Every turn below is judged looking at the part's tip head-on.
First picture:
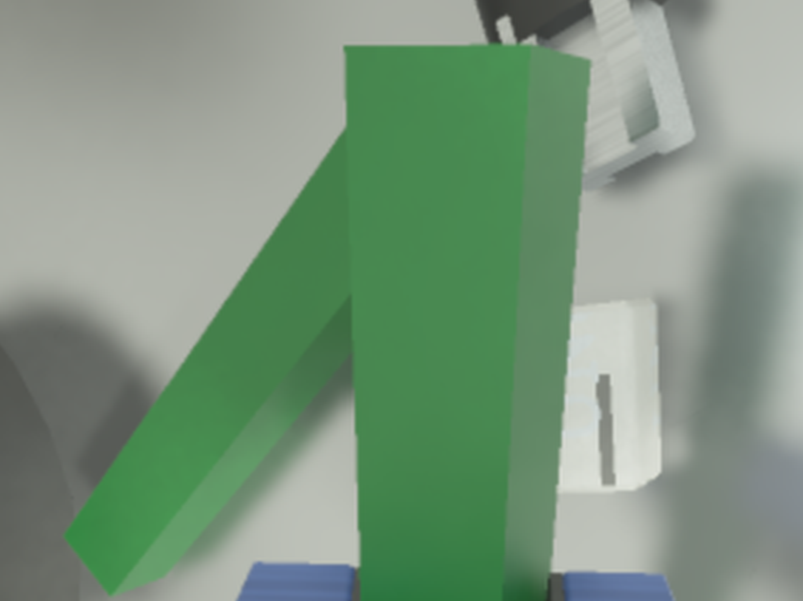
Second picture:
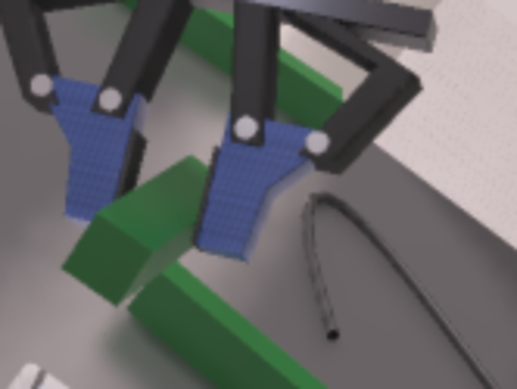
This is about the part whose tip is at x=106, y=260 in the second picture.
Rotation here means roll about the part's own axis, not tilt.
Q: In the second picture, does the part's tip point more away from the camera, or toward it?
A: Toward

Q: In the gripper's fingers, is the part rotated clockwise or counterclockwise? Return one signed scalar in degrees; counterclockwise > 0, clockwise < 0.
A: -23
